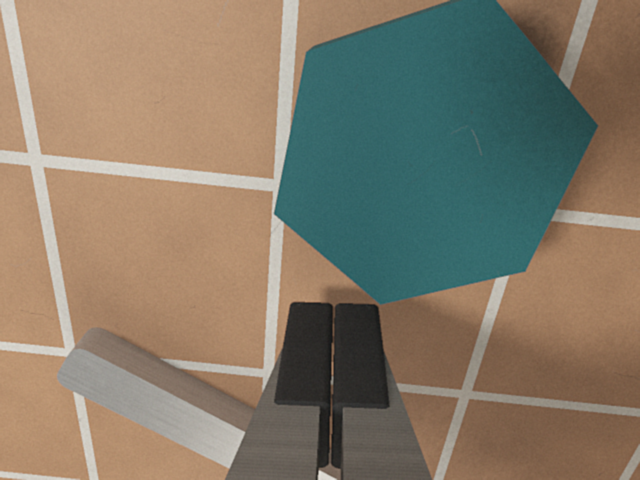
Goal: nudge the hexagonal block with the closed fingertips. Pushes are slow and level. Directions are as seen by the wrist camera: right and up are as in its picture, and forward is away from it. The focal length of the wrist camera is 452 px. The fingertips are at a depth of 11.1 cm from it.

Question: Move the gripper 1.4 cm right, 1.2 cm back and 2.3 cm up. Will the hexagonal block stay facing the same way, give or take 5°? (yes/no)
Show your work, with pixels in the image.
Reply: The push goes from (333, 331) to (399, 239).
In the image, it goes mostly up.
The center of mass is at (416, 155).
The push's line passes right of the center of mass.
Pushing up, right of the center of mass, turns it counterclockwise.
Answer: no

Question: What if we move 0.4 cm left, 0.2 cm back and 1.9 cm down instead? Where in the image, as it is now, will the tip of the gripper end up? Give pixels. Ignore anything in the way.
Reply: (315, 413)

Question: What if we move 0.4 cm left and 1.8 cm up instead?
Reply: (315, 258)
